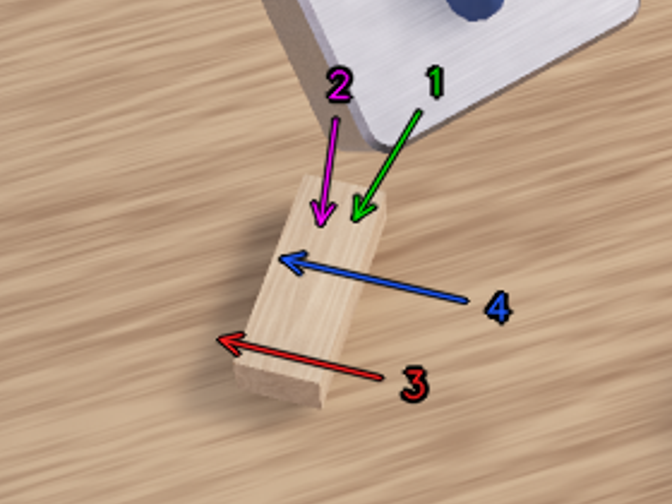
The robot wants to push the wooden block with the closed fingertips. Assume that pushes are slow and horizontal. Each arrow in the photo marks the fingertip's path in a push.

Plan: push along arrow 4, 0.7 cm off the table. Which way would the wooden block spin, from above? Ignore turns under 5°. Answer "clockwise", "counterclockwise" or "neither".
counterclockwise
